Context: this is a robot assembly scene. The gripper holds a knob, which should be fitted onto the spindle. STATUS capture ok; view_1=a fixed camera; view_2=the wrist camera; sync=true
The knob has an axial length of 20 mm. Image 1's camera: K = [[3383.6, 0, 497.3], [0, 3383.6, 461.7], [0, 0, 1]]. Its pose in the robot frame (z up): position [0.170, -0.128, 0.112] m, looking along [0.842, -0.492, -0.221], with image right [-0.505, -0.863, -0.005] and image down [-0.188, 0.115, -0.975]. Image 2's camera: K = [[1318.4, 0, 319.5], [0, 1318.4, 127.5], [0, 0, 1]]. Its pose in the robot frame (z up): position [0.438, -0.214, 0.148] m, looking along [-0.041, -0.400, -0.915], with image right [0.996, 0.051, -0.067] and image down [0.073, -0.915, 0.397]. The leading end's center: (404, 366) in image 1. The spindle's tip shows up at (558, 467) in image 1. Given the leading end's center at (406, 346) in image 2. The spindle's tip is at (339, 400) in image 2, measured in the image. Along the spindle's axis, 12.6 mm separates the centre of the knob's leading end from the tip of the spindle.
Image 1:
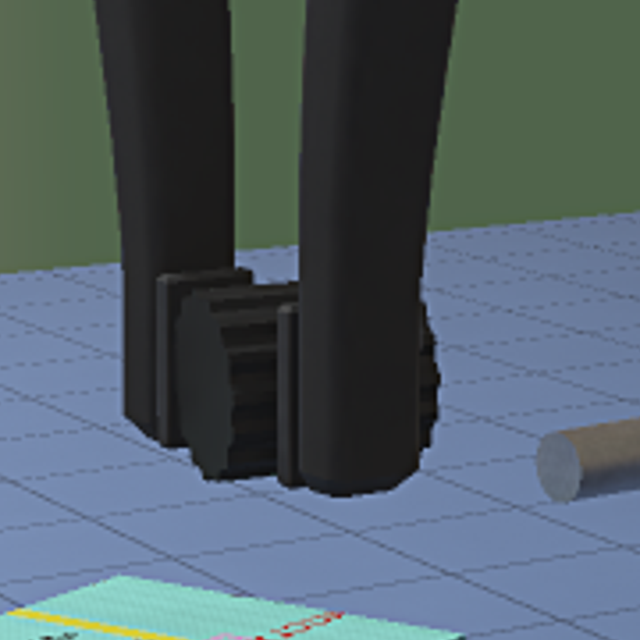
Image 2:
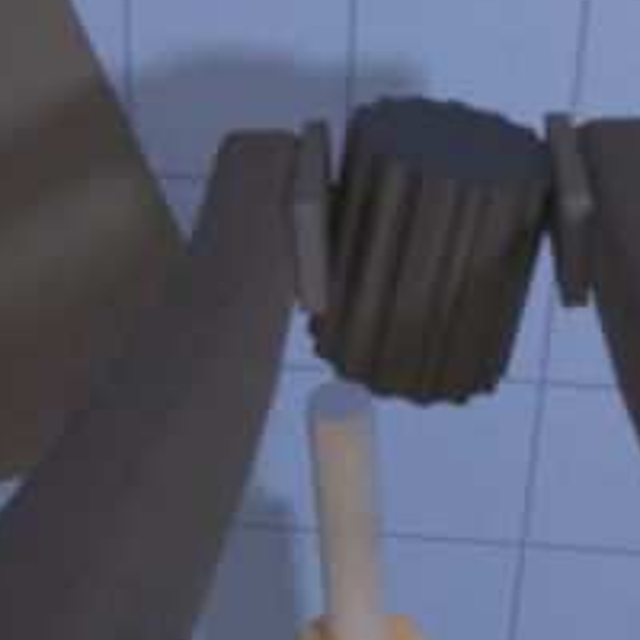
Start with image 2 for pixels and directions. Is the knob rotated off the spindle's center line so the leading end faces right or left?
left
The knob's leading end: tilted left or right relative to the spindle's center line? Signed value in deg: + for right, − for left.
-14
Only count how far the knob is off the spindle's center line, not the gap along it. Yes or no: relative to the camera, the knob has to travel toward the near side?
No
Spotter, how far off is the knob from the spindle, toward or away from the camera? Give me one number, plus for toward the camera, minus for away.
+11 mm
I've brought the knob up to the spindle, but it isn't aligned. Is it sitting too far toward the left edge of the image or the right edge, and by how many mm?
The right edge, 6 mm
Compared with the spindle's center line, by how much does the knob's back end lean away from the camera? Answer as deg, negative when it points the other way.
0
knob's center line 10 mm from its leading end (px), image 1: (303, 376)
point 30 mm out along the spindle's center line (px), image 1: (295, 514)
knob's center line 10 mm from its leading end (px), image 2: (430, 245)
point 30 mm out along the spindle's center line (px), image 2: (316, 117)
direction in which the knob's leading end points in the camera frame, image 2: [-0.18, 0.90, 0.39]
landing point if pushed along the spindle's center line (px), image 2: (413, 465)
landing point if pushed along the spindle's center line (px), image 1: (511, 350)
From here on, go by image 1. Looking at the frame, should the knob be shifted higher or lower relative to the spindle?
Lower
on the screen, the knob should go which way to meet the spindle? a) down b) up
a
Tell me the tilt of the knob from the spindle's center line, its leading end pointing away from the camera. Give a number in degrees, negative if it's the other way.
-14
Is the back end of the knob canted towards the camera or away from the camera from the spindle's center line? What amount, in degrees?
14° away
